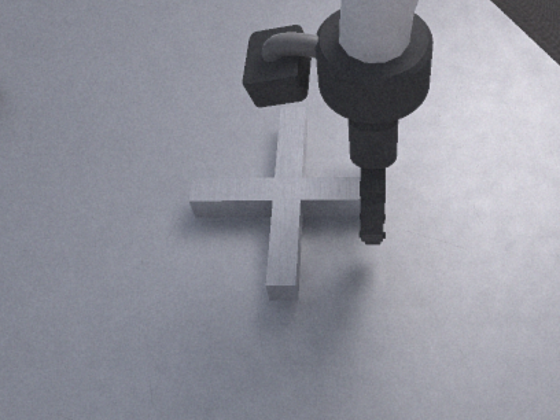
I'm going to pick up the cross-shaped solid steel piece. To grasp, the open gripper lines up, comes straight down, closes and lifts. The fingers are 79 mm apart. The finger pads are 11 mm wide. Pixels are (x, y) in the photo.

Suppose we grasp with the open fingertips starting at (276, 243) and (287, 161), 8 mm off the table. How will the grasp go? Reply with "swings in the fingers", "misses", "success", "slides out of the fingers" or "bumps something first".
bumps something first
